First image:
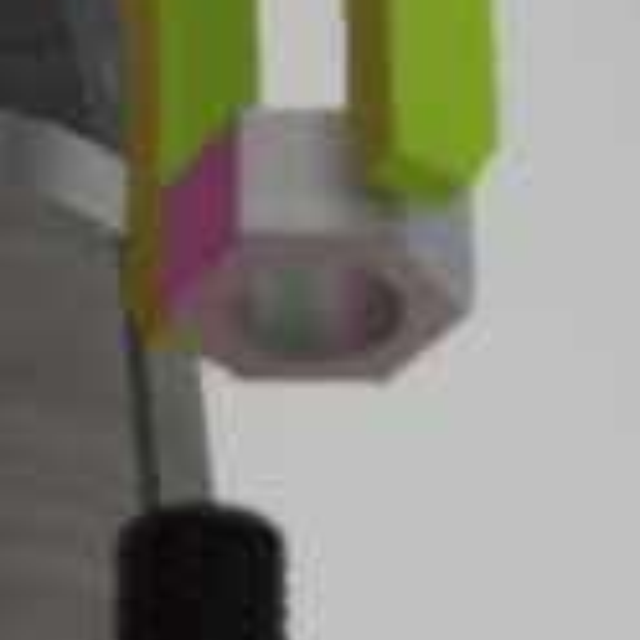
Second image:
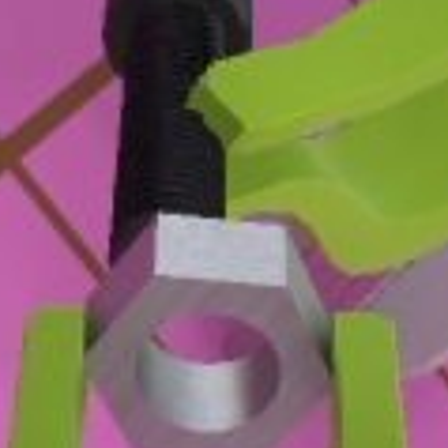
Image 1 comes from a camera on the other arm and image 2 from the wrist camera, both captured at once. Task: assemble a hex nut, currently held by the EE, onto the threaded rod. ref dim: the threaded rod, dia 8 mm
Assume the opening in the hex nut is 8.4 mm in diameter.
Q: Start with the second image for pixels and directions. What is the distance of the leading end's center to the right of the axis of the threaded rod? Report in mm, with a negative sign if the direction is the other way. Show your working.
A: Leading end at (209, 307), threaded rod at (166, 262)
Gap along the axis ≈ 11.9 mm
Pushed straight on, it lands at (210, 203)
Its miss has a component of 42.1 px to the right
Scale that way ≈ 15.34 px/mm
Offset = 42.1 / 15.34 = 2.7 mm
Answer: 2.7

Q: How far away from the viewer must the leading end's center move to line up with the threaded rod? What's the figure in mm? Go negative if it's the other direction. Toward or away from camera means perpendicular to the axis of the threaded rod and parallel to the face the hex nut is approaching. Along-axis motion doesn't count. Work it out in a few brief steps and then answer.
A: The second image: leading end at (209, 307), threaded rod at (166, 262)
The first image: leading end at (316, 314), threaded rod at (201, 539)
Let g be the gap along the axis, d the offset away from the second image's camera, and s the offset to the right in the second image
s ≈ 2.7 mm
In the second image it looks 2.6 mm out along the axis: 0.55 g + 0.84 d - 0.02 s = 2.6
In the first image it looks 10.4 mm out along the axis: 0.89 g + 0.26 d + 0.38 s = 10.4
Solving: g = 11.9 mm, d = -4.6 mm
Answer: 4.6
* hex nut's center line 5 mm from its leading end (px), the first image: (316, 223)
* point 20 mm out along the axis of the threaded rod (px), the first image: (201, 163)
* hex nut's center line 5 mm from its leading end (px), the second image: (208, 355)
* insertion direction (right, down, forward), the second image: [0.01, -0.60, 0.80]
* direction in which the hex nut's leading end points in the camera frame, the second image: [0.01, -0.59, 0.81]
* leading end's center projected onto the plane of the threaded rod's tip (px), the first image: (320, 543)

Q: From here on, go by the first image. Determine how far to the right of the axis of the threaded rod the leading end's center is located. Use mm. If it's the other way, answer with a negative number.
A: 5.4

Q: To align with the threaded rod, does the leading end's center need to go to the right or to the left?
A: left
